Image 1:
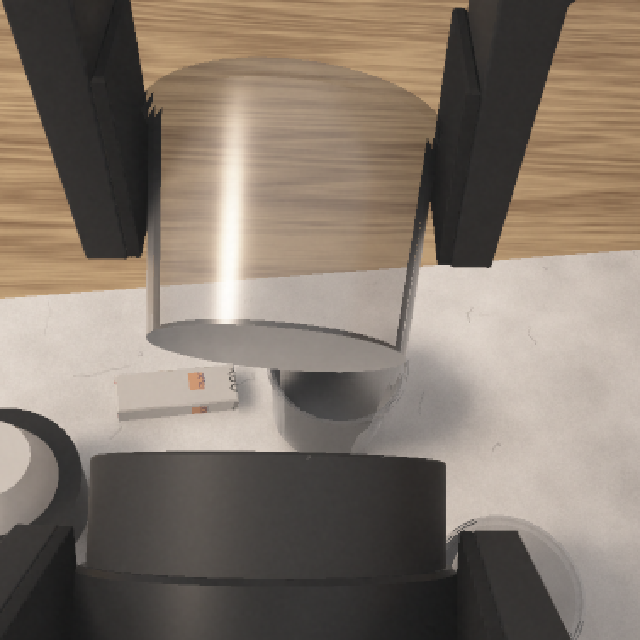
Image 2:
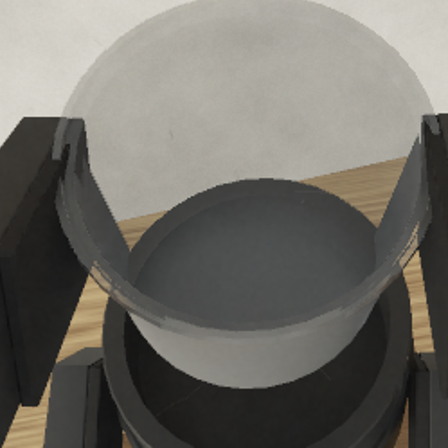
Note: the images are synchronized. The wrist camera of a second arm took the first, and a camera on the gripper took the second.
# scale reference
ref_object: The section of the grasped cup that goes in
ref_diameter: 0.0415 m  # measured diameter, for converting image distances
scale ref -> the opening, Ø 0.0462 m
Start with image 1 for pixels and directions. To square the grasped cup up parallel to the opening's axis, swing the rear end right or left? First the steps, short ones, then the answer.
Leading end at [277, 351]
30 mm back along its center line: [292, 171]
If it were straight, that would be at [281, 171]
The difference has a component of 10.9 px right
At about 6.1 px/mm, that's 10.9 / 6.1 = 1.8 mm
Its rear end leans asin(1.8 / 30) = 3° that way, so its leading end points left
=> left
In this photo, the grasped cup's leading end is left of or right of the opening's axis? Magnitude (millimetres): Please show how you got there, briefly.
Leading end at [277, 351], opening at [271, 461]
Gap along the axis ≈ 17.8 mm
Pushed straight in, it lands at [274, 462]
Its miss has a component of 3.2 px right
Scale that way ≈ 6.41 px/mm
Offset = 3.2 / 6.41 = 0.5 mm
=> 0.5 mm right
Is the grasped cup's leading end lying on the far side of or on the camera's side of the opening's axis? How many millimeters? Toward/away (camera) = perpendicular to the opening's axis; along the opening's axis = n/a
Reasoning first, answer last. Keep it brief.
Image 1: leading end at [277, 351], opening at [271, 461]
Image 2: leading end at [253, 255], opening at [258, 315]
Let g be the gap along the axis, d the offset away from image 1's camera, and s the offset to the right in image 1
s ≈ 0.5 mm
In image 1 it looks 17.6 mm out along the axis: 1.0 g - 0.05 d = 17.6
In image 2 it looks 9.3 mm out along the axis: 0.34 g + 0.93 d - 0.16 s = 9.3
Solving: g = 17.8 mm, d = 3.6 mm
=> 3.6 mm to the far side
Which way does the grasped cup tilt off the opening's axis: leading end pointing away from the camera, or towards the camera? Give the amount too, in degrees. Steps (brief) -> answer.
Leading end at [277, 351]
30 mm back along its center line: [292, 171]
If it were straight, that would be at [281, 171]
The difference has a component of 0.7 px towards the camera
At about 2.29 px/mm, that's 0.7 / 2.29 = 0.3 mm
Its rear end leans asin(0.3 / 30) = 1° that way, so its leading end points away from the camera
=> 1° away
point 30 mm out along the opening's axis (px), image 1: [275, 271]
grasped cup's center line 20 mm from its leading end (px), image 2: [252, 200]
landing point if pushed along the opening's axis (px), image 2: [260, 295]
